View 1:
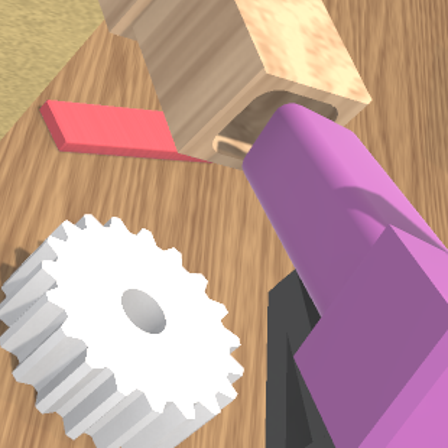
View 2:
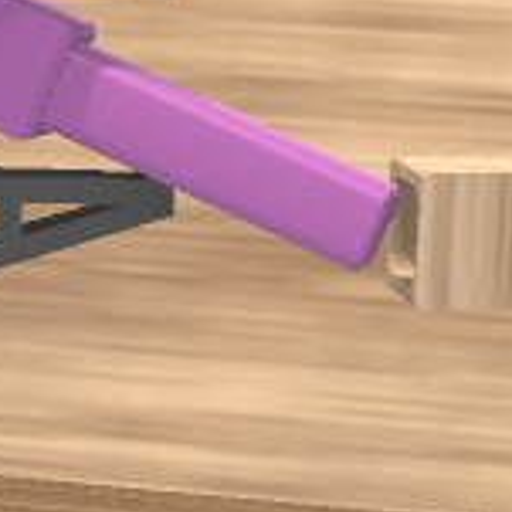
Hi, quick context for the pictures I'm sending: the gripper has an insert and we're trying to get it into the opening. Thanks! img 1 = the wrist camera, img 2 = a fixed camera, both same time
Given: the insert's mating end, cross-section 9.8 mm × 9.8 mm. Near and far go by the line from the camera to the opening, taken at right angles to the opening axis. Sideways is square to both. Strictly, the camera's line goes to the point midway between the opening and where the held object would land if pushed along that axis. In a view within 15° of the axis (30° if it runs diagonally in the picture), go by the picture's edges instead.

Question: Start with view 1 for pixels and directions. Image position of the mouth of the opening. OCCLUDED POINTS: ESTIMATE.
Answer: (274, 129)
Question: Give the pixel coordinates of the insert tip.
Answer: (298, 152)
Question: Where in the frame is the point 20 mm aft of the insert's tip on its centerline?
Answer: (348, 228)
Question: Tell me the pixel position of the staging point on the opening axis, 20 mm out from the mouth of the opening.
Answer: (339, 280)
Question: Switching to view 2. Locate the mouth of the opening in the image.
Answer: (403, 231)
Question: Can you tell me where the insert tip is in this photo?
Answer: (382, 231)
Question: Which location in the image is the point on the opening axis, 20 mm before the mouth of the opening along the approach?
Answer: (226, 230)
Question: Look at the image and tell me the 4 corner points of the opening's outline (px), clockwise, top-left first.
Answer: (393, 173), (419, 187), (413, 290), (388, 272)
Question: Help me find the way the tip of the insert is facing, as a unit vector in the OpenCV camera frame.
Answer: [0.90, 0.43, -0.08]
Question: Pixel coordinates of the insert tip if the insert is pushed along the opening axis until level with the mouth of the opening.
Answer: (408, 231)
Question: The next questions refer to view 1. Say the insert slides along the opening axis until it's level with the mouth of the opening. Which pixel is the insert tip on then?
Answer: (289, 132)
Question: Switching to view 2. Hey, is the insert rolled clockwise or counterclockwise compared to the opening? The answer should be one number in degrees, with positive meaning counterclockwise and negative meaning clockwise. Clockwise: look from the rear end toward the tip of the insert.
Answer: 0
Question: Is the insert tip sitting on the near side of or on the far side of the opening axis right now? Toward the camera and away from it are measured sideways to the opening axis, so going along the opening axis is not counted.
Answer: near side
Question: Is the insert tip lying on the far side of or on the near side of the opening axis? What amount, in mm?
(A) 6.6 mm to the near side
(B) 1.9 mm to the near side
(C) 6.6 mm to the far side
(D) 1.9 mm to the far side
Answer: B
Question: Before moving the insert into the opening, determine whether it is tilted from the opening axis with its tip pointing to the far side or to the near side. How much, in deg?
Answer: 20° to the near side
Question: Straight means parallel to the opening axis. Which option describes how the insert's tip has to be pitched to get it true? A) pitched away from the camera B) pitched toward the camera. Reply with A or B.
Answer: A
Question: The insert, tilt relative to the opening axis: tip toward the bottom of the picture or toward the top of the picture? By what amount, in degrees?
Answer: 24° down
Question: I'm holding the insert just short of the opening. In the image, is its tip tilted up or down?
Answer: Down
